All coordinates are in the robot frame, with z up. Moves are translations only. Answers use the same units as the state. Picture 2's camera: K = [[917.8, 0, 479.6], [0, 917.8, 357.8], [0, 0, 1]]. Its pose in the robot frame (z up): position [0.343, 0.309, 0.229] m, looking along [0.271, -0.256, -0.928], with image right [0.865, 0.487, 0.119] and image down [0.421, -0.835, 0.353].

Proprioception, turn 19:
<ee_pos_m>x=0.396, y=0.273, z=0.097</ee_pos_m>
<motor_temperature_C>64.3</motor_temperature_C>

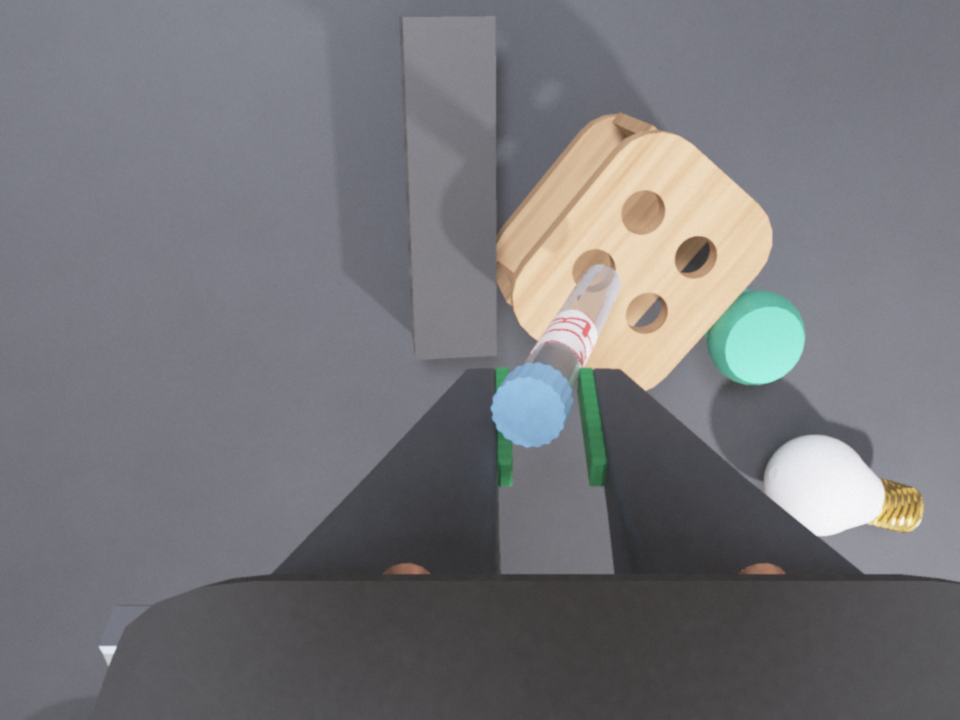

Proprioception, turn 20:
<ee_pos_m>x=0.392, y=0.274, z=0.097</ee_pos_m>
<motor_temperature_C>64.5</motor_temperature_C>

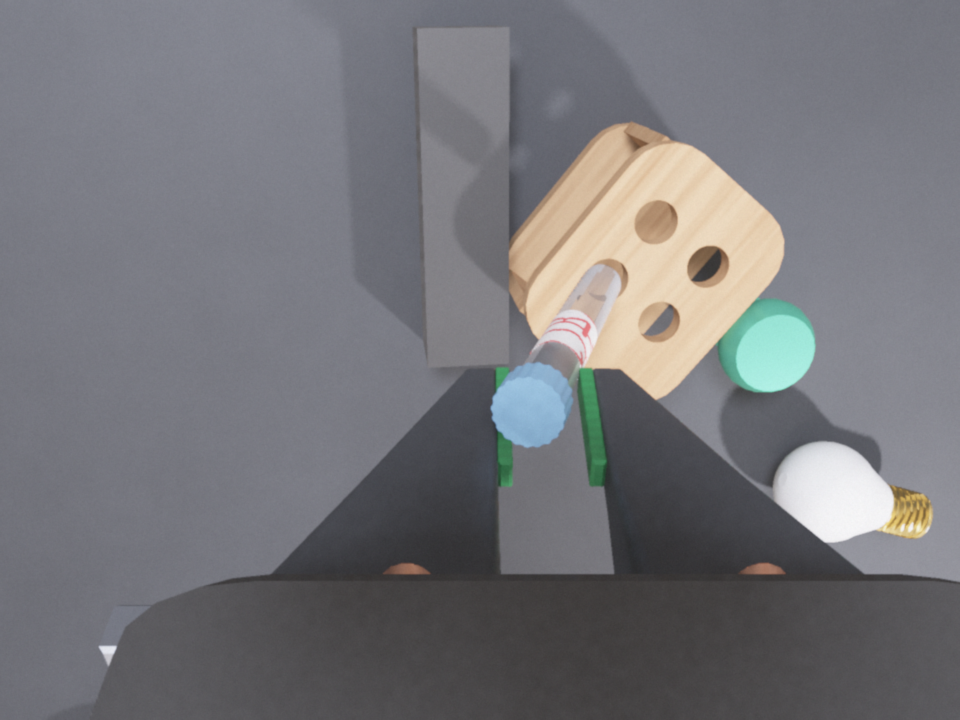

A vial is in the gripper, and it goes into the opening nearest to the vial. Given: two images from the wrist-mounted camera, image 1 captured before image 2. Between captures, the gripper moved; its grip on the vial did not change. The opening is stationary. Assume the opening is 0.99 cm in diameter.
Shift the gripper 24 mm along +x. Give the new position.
x=0.416, y=0.274, z=0.097
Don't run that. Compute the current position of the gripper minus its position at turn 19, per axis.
x=-0.004, y=0.001, z=0.000
